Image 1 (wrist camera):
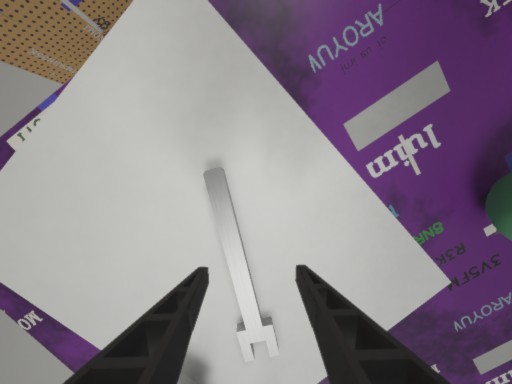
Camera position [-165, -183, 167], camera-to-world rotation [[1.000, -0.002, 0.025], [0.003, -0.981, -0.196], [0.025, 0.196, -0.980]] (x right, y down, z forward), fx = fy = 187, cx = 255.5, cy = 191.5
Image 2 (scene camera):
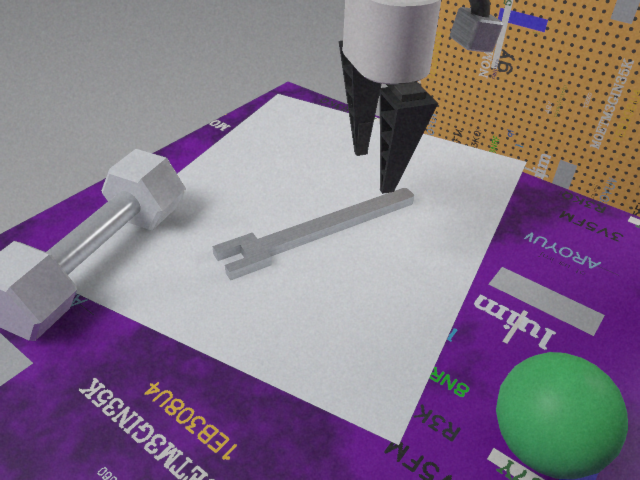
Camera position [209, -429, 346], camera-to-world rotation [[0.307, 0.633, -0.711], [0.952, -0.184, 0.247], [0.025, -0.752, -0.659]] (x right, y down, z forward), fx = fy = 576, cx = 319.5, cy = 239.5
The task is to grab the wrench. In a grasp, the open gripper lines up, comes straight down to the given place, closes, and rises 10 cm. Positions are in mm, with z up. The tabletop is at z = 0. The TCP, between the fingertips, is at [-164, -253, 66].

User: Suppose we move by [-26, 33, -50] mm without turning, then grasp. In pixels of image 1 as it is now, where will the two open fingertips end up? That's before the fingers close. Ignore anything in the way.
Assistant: [188, 200] and [251, 200]

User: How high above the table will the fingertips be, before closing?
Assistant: 16 mm

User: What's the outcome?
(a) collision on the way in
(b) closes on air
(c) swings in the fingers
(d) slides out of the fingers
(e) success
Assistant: b

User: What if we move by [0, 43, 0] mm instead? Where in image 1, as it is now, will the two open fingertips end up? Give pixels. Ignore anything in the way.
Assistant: [205, 204] and [298, 203]

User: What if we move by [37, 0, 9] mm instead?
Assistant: [271, 283] and [363, 281]

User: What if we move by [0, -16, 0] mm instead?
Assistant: [210, 298] and [294, 296]

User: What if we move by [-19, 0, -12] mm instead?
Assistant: [184, 263] and [263, 261]
